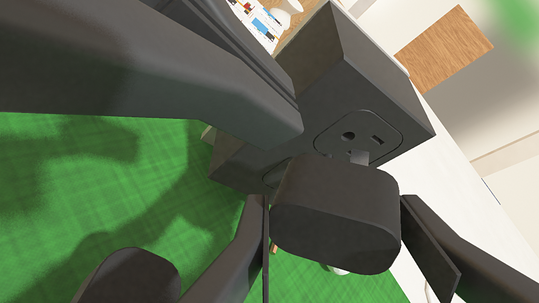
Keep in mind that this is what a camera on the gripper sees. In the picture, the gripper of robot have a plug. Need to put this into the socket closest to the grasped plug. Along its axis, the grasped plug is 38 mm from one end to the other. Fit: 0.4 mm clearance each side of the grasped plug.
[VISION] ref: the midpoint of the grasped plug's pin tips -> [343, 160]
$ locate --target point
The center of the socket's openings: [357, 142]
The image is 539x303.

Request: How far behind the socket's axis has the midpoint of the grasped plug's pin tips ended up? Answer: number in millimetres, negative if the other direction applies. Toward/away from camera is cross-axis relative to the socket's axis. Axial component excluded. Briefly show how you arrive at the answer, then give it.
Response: Tip at [343, 160], socket at [357, 142]
Gap along the axis ≈ 11.0 mm
Pushed straight in, it lands at [339, 140]
Its miss has a component of 6.0 px toward the viewer
Scale that way ≈ 1.56 px/mm
Offset = 6.0 / 1.56 = 3.8 mm
So: -3.8

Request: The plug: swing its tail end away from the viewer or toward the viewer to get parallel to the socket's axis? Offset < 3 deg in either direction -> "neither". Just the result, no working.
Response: away

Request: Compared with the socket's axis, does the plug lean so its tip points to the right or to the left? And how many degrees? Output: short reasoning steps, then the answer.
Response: Tip at [343, 160]
30 mm back along its center line: [332, 219]
If it were straight, that would be at [356, 232]
The difference has a component of 20.2 px to the left
At about 3.17 px/mm, that's 20.2 / 3.17 = 6.4 mm
Its tail end leans asin(6.4 / 30) = 12° that way, so its tip points to the right
So: right, 12 deg

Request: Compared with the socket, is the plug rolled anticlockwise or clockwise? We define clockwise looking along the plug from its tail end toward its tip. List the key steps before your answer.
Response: Across its tip, its midline runs from [322, 156] to [364, 165]
Matched to the socket, that would run from [329, 147] to [356, 173]
So it's rolled about 38° anticlockwise
So: anticlockwise

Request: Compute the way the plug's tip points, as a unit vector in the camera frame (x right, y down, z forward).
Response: [0.31, -0.61, 0.73]

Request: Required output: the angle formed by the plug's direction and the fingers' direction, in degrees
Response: 24 deg
